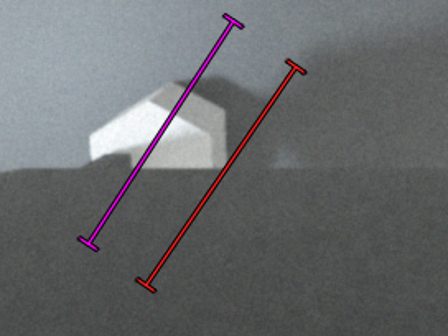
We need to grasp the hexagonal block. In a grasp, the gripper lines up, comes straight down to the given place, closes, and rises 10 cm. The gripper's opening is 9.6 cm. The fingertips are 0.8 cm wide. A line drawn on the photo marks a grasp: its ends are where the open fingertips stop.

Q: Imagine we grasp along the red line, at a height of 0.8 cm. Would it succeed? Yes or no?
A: No
